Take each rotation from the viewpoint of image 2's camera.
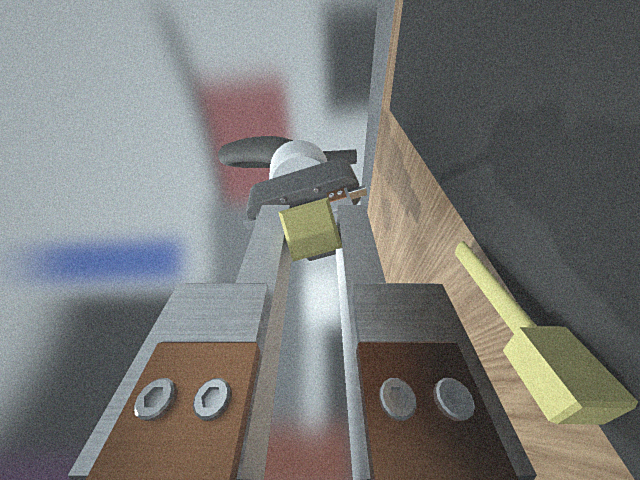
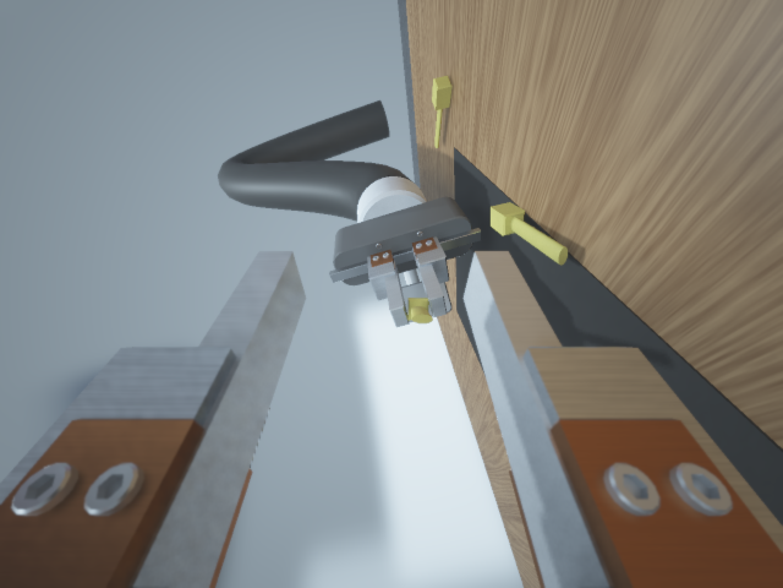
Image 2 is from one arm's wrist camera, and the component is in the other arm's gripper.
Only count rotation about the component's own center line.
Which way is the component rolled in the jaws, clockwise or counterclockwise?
Clockwise
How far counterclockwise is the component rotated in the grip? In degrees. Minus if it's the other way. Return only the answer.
-16
